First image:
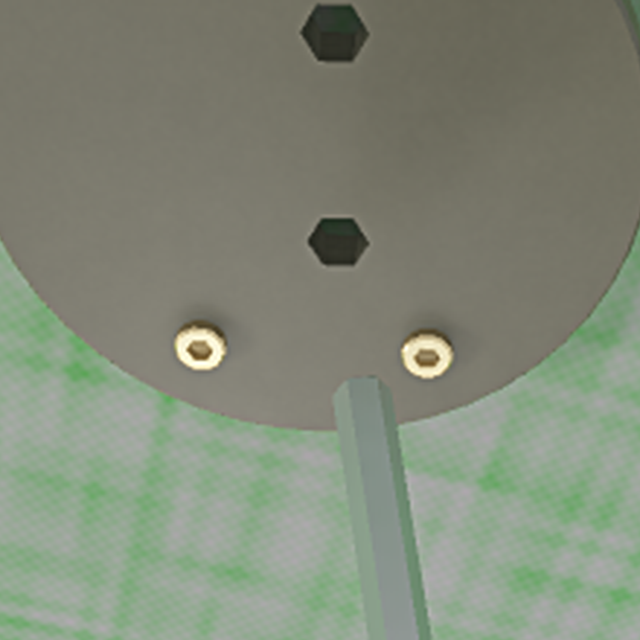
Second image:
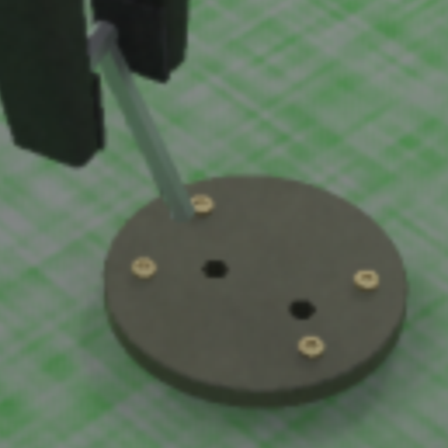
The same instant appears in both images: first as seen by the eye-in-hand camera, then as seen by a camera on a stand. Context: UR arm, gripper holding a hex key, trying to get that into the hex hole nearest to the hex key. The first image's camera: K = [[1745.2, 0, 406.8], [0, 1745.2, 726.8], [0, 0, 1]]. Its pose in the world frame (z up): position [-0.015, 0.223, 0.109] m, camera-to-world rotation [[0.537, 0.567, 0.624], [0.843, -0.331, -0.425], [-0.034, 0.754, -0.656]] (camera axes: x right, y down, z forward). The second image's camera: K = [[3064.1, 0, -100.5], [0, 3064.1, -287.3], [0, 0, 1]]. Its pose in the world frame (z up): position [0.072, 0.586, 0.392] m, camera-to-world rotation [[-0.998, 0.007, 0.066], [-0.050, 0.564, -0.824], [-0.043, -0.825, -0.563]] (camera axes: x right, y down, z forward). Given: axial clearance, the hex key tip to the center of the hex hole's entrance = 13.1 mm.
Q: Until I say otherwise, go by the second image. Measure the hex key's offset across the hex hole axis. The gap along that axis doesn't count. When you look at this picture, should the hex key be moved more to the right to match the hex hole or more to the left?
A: right
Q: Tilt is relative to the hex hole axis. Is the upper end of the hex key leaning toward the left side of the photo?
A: Yes
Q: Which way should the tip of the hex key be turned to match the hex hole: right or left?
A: Left
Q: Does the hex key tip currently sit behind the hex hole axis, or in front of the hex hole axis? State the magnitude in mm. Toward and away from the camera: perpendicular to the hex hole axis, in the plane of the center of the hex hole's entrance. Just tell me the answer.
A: 0.5 mm behind
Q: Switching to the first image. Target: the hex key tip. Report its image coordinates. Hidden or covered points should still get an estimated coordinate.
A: x=361, y=389
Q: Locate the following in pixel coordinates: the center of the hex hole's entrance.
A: x=338, y=242
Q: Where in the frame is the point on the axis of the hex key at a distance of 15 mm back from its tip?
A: x=385, y=546
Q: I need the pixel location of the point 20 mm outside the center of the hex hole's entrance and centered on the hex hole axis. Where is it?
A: x=322, y=389
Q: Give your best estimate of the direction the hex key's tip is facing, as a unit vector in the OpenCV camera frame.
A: [-0.14, -0.91, 0.40]
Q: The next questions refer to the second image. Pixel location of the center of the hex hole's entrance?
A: x=215, y=269
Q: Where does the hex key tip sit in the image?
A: x=184, y=215
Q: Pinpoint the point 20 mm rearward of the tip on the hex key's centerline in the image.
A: x=147, y=138
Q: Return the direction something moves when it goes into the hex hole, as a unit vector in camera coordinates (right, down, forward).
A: [0.04, 0.83, 0.56]
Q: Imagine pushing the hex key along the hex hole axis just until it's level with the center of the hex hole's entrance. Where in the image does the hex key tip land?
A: x=183, y=266
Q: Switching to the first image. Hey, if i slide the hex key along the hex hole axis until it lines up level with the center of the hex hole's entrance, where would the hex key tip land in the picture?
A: x=369, y=295
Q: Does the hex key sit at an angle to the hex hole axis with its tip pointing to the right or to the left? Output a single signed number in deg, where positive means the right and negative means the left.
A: -12
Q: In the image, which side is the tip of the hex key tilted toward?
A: Left
